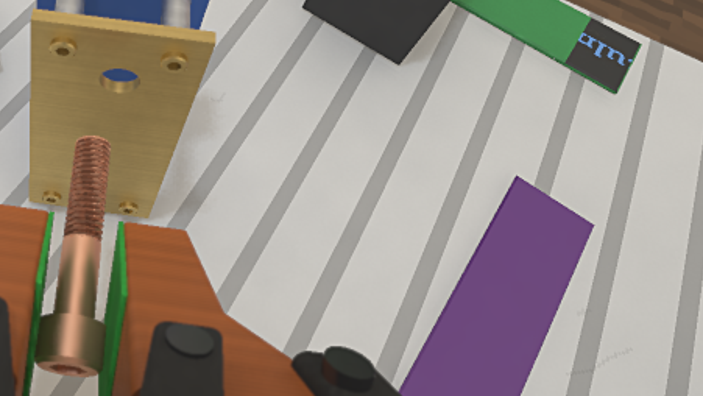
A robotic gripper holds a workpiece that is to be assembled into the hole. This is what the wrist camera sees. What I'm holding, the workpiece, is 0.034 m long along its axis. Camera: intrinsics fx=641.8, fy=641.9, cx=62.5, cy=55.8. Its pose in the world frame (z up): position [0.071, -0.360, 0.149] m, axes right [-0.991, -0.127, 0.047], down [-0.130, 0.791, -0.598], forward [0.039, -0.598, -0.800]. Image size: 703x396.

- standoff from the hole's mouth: 12.3 mm
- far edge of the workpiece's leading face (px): [92, 152]
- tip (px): [93, 143]
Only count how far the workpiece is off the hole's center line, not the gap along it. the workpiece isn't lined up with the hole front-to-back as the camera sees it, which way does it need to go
forward, toward the camera
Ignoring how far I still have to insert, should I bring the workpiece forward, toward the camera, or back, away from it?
I should bring it forward.
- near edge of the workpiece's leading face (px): [94, 134]
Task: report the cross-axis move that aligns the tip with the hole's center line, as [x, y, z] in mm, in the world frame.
[-3.2, 0.0, 1.3]
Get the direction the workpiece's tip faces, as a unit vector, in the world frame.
[0.00, -1.00, 0.00]
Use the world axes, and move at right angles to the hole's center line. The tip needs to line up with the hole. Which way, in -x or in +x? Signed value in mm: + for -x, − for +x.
3.2
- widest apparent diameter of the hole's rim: 41 px
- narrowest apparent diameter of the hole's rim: 24 px
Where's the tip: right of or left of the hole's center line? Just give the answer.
left
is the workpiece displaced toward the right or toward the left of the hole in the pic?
toward the left
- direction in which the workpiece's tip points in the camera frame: [0.13, -0.79, 0.60]
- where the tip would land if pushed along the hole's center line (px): [100, 82]
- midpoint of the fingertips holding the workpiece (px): [77, 285]
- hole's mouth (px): [119, 80]
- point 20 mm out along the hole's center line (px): [109, 185]
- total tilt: 0°
